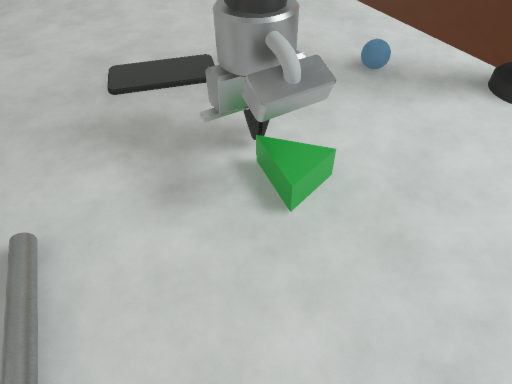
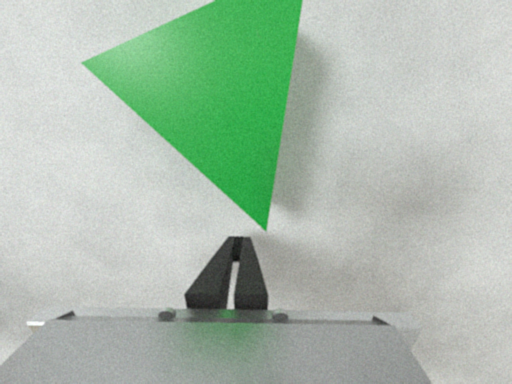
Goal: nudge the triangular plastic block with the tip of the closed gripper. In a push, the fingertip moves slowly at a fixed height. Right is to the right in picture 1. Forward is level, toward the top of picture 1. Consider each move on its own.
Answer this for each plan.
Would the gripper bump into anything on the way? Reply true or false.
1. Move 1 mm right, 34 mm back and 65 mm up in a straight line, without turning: false
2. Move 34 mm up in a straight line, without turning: false
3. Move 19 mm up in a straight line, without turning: false
